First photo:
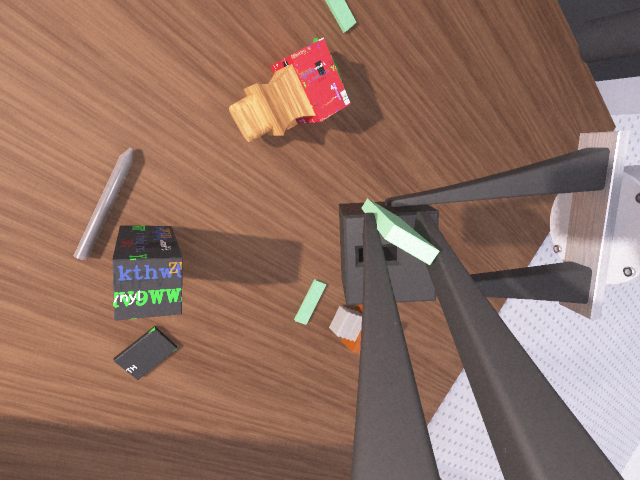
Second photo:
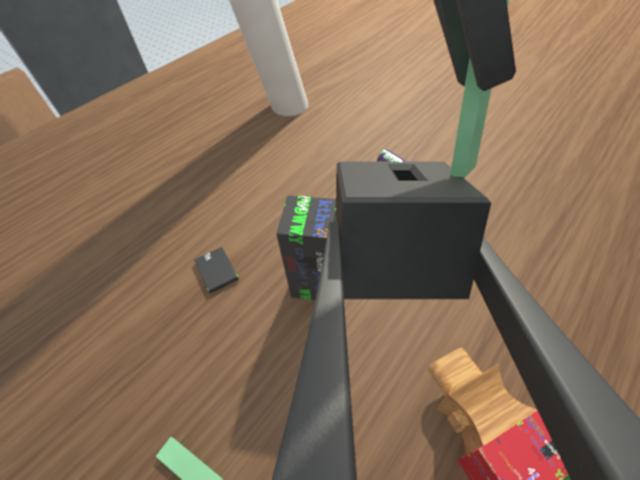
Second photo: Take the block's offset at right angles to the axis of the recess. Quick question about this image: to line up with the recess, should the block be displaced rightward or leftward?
It should be displaced leftward.
